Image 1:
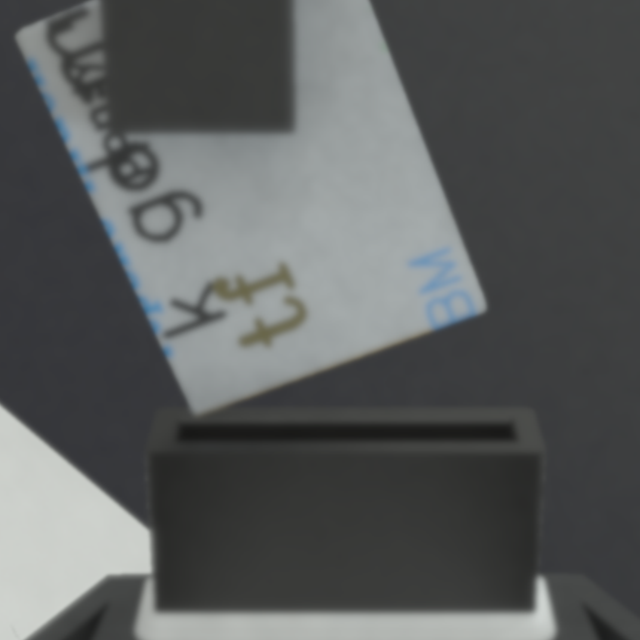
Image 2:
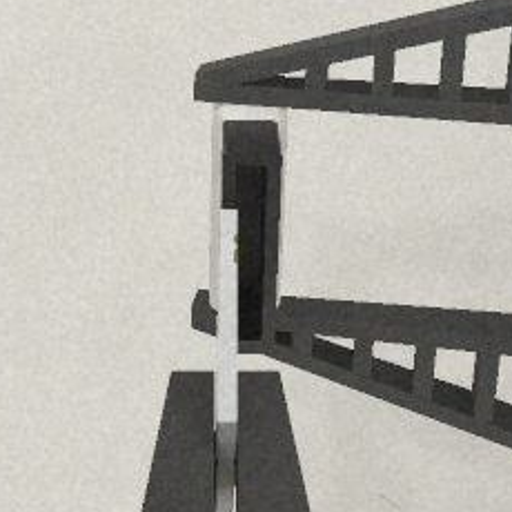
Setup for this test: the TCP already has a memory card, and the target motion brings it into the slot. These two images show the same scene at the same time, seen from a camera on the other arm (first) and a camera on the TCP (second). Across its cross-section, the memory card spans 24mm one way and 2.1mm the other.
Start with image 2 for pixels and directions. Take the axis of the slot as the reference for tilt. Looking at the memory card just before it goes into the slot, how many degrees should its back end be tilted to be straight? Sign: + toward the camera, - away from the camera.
+22°

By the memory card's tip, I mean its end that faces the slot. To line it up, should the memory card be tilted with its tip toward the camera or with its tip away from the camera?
Tilt it 22° with its tip away from the camera.

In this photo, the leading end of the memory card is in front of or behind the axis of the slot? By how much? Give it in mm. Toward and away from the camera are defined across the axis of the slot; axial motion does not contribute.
0 mm

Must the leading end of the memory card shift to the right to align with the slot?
yes

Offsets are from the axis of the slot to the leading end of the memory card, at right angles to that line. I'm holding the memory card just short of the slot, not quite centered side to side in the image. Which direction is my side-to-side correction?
Rightward.

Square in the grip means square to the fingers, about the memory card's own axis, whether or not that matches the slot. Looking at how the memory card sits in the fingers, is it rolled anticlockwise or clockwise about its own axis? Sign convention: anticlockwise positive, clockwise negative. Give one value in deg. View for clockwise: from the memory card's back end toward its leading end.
-1
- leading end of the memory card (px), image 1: (339, 359)
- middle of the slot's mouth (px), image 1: (345, 429)
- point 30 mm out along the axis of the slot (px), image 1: (345, 37)
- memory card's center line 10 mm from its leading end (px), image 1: (290, 245)
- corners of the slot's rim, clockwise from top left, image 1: (180, 419), (510, 419), (515, 440), (174, 440)
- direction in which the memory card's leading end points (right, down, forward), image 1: [0.37, 0.88, 0.31]
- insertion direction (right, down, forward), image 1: [0.00, 0.94, 0.34]
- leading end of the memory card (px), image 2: (226, 274)
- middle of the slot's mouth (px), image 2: (249, 257)
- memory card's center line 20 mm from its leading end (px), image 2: (225, 398)
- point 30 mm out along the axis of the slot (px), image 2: (255, 371)
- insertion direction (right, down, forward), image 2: [0.00, -0.36, 0.93]
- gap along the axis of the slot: 4 mm
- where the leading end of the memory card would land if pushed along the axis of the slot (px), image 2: (226, 259)
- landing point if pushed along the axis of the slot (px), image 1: (339, 412)
